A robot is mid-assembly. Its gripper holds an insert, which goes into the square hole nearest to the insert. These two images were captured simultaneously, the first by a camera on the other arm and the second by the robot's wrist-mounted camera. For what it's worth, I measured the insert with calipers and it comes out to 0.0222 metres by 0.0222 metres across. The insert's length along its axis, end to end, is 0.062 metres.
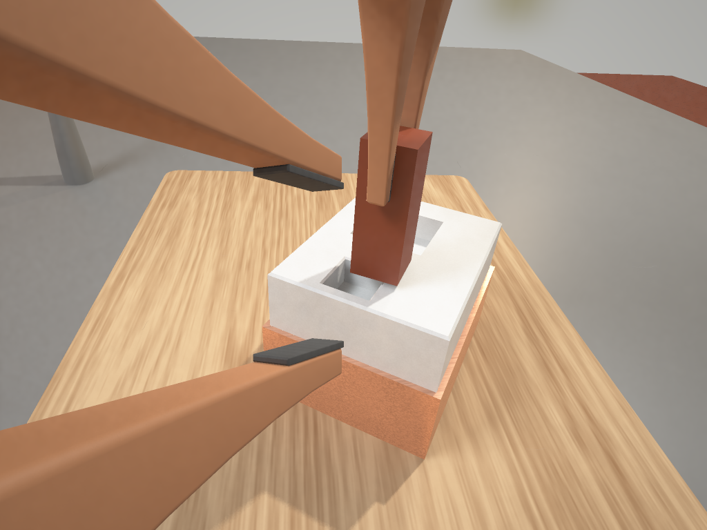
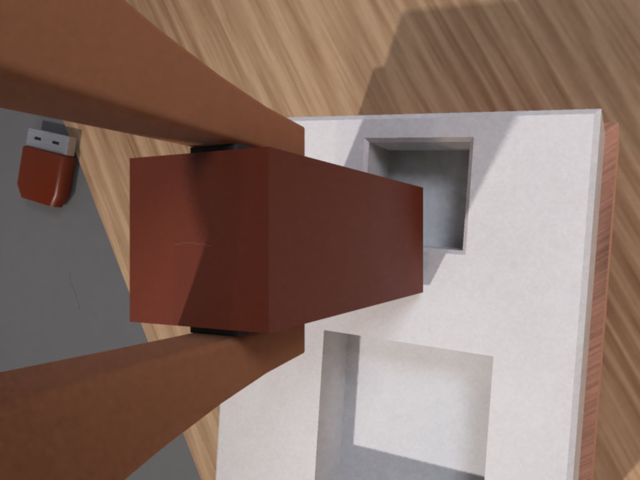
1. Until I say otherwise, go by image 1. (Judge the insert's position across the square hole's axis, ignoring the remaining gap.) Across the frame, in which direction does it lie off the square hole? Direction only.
right

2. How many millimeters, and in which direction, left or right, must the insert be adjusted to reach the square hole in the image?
10.7 mm, left

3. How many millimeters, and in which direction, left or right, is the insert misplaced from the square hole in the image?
10.7 mm, right

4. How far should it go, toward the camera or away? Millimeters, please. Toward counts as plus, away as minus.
+7.2 mm

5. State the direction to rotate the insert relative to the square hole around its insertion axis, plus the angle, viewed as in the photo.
clockwise, 4°
